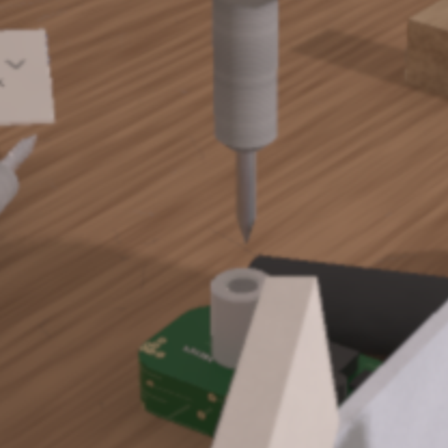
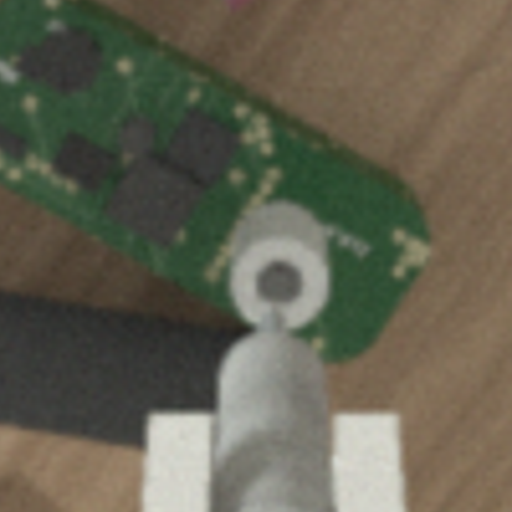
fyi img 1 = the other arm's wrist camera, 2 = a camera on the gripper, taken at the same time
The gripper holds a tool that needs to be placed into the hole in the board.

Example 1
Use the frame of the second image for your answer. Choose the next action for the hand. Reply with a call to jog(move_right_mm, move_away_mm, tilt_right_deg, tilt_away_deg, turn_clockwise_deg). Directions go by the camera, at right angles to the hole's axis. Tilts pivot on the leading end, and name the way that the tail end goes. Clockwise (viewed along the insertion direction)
jog(0.7, -0.1, 0, 0, 0)
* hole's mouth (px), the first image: (242, 283)
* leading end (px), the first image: (246, 242)
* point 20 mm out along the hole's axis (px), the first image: (241, 188)
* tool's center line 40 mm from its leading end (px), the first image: (245, 40)
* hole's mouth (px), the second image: (279, 284)
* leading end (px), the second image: (273, 309)
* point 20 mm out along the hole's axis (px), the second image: (280, 343)
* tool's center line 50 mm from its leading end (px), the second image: (273, 494)
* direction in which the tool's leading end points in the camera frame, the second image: [0.00, -0.34, 0.94]
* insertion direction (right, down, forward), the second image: [0.00, -0.34, 0.94]
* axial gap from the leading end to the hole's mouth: 8.7 mm
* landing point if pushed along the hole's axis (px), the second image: (273, 285)
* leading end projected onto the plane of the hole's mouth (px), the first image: (246, 283)

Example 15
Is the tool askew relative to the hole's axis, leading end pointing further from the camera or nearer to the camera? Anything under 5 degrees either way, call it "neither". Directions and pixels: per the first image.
neither

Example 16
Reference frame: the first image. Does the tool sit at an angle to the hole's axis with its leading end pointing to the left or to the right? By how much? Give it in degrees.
0 degrees
